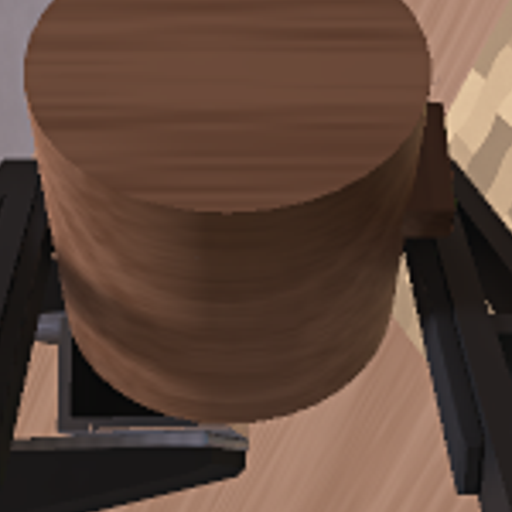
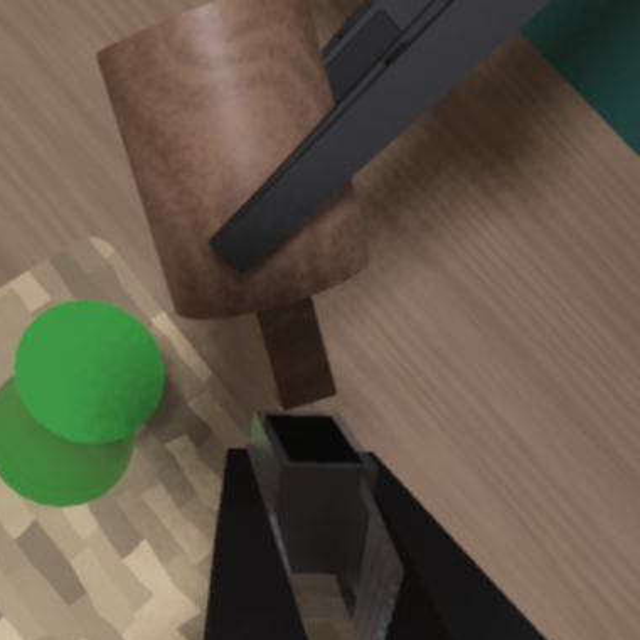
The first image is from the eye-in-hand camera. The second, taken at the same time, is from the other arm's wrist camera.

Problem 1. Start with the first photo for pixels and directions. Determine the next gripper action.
Tilt the held insert's tail end 5° left and 20° down in the image, pivoting on its tip. Move the held insert 9.7 mm left. Then push it straight in.

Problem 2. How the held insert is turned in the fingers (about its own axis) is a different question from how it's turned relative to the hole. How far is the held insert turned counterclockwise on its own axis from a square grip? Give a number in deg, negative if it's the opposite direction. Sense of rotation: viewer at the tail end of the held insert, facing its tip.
0
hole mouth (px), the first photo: (143, 370)
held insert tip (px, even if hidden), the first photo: (229, 366)
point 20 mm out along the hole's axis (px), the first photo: (109, 348)
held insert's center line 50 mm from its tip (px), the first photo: (227, 76)
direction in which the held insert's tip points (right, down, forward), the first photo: [0.00, 0.64, 0.77]
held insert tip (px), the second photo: (299, 390)
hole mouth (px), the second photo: (311, 437)
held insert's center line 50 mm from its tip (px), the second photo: (201, 35)
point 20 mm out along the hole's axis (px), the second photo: (331, 293)
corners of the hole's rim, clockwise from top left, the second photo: (265, 414), (331, 415), (363, 463), (289, 462)
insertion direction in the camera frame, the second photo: [-0.04, 0.93, 0.37]
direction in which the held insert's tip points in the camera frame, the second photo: [0.31, 0.91, 0.27]
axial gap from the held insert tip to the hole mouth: 3.1 mm
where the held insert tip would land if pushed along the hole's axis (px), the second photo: (297, 410)
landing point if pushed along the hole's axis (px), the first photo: (232, 369)
